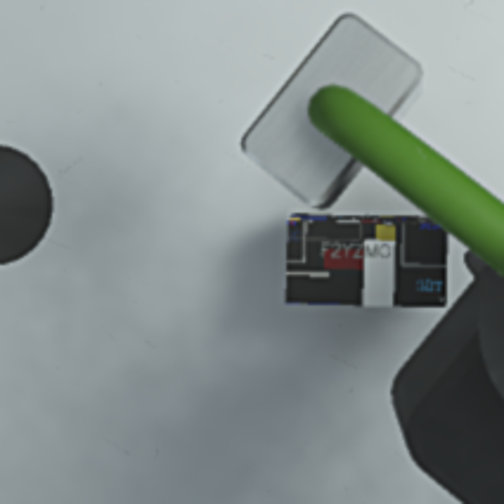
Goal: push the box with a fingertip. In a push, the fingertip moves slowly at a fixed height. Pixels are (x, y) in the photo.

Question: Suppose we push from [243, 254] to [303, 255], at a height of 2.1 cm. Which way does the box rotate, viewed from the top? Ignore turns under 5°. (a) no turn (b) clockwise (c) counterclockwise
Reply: a
